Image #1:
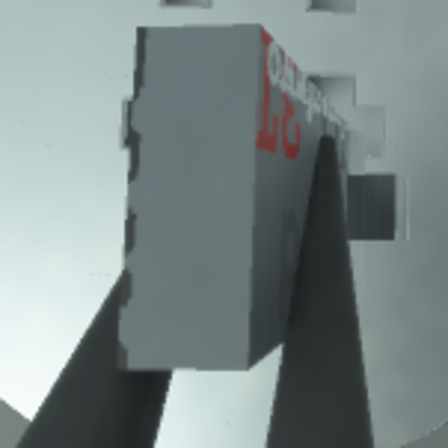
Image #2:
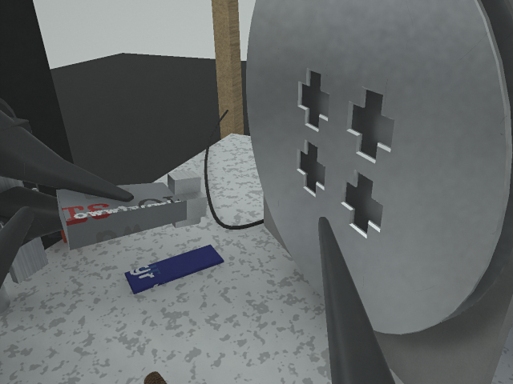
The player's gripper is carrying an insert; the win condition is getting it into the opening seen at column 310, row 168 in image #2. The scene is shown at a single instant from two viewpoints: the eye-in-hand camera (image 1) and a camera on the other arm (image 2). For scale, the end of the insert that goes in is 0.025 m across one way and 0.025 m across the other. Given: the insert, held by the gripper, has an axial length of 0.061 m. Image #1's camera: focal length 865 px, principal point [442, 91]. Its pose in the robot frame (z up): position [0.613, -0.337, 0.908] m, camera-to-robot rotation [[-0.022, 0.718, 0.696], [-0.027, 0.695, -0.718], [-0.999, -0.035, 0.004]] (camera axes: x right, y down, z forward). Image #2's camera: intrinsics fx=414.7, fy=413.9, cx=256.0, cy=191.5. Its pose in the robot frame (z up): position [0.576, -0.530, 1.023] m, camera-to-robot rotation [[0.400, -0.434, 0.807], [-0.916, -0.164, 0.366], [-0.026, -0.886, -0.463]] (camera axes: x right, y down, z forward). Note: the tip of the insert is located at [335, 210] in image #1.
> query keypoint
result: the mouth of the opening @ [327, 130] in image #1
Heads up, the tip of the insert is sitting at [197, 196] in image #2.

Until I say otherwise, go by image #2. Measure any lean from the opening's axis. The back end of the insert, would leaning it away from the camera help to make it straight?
Yes
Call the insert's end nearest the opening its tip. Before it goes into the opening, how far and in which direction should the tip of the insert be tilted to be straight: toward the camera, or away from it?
8° toward the camera
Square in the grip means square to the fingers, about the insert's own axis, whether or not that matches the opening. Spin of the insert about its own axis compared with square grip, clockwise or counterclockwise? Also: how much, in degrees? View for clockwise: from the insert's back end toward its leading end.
counterclockwise, 2°
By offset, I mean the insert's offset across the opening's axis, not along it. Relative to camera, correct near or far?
Near
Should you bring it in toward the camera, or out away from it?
In toward the camera
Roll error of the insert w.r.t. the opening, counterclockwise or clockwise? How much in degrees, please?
counterclockwise, 2°
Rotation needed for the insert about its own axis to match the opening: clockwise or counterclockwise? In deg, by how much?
clockwise, 2°
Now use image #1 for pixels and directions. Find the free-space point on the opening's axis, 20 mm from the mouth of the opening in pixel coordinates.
[314, 128]
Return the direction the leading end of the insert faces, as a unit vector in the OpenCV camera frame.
[0.12, 0.16, 0.98]
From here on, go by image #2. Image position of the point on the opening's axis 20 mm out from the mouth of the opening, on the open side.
[274, 176]
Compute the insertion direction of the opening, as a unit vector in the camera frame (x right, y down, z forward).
[0.91, -0.21, 0.35]
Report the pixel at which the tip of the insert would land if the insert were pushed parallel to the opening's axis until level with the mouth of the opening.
[296, 174]
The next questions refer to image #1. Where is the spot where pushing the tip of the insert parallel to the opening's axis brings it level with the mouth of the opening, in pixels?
[365, 192]
